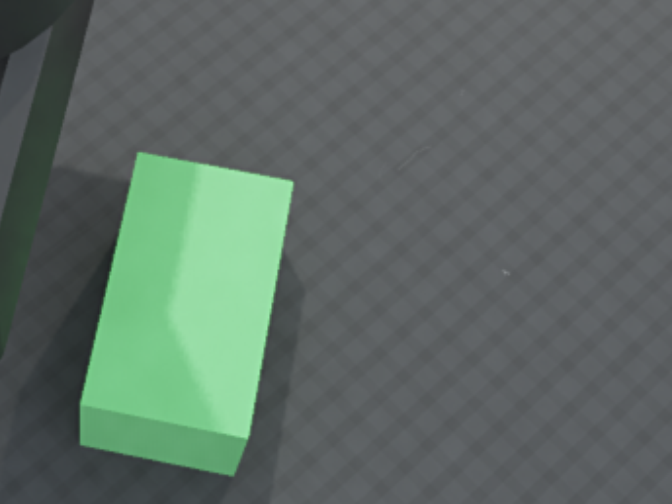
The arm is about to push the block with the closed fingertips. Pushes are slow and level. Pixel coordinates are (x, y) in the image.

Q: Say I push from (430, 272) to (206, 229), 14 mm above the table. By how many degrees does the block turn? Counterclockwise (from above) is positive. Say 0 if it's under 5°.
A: 39
